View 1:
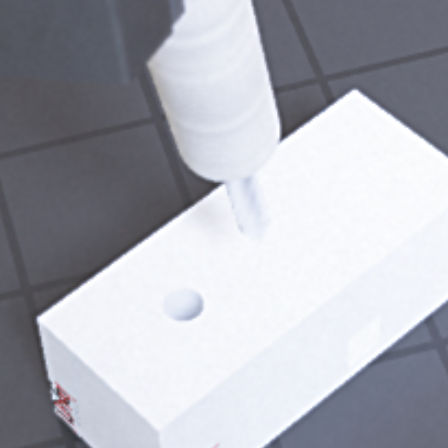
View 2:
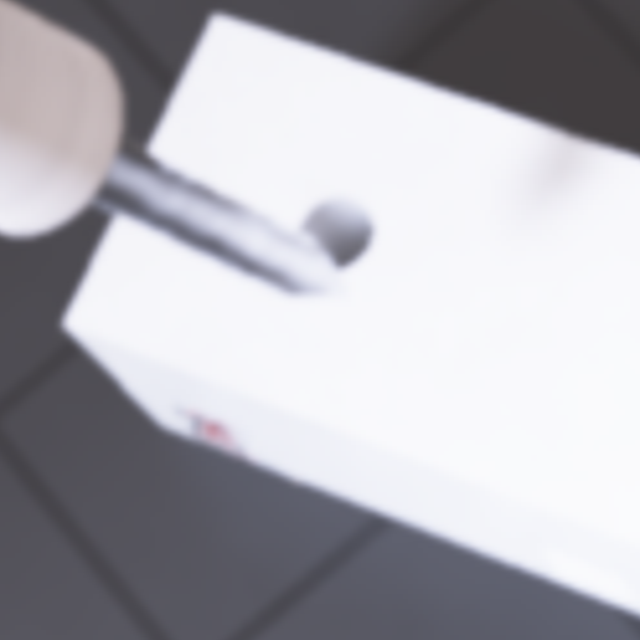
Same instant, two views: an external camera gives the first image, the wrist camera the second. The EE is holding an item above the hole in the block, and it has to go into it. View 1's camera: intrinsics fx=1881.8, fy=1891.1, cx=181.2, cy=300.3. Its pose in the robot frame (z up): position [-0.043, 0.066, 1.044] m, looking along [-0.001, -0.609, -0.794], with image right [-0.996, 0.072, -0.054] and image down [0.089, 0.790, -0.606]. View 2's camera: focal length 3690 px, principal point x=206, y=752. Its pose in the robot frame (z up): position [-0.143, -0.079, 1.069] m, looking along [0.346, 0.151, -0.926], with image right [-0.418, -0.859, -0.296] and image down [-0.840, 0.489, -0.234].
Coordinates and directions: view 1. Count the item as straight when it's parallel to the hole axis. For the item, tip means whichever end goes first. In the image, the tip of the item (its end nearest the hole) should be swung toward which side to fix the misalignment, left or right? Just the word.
left
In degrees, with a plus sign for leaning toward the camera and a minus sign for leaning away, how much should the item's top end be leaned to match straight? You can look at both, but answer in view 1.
-17°
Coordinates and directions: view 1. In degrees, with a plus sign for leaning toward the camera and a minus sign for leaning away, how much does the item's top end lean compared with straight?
+17°
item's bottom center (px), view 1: x=260, y=241
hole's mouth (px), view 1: x=183, y=304
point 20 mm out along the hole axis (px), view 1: x=174, y=193
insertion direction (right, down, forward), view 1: [0.05, 0.61, 0.79]
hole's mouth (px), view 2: x=336, y=233
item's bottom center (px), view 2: x=348, y=294
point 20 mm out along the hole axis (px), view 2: x=240, y=102
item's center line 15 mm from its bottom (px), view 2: x=194, y=215
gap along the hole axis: 11.0 mm
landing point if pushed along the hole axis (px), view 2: x=396, y=358
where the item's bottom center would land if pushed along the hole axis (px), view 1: x=261, y=300
